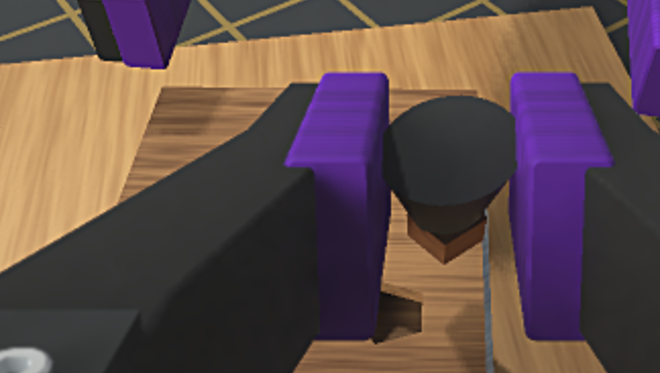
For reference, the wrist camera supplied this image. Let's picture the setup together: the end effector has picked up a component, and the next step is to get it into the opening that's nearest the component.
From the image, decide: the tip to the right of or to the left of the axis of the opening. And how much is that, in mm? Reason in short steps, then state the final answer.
Tip at (446, 227), opening at (389, 311)
Gap along the axis ≈ 12.6 mm
Pushed straight in, it lands at (445, 287)
Its miss has a component of 56.2 px right
Scale that way ≈ 7.05 px/mm
Offset = 56.2 / 7.05 = 8.0 mm
Answer: right, 8.0 mm
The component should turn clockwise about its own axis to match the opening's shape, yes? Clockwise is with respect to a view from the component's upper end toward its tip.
yes
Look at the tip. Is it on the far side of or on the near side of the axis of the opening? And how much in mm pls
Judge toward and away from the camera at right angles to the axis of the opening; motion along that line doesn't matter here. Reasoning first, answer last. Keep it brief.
Tip at (446, 227), opening at (389, 311)
Gap along the axis ≈ 12.6 mm
Pushed straight in, it lands at (445, 287)
Its miss has a component of 23.0 px to the far side
Scale that way ≈ 5.77 px/mm
Offset = 23.0 / 5.77 = 4.0 mm
Answer: far side, 4.0 mm
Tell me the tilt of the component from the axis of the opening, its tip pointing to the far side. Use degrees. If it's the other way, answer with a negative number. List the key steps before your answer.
Tip at (446, 227)
20 mm back along its center line: (449, 174)
If it were straight, that would be at (447, 116)
The difference has a component of 47.0 px to the near side
At about 5.71 px/mm, that's 47.0 / 5.71 = 8.2 mm
Its upper end leans asin(8.2 / 20) = 24° that way, so its tip points to the far side
Answer: 24
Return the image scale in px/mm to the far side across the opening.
5.9
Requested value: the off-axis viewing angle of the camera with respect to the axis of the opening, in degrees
37°
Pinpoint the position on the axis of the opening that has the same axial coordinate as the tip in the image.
(387, 251)
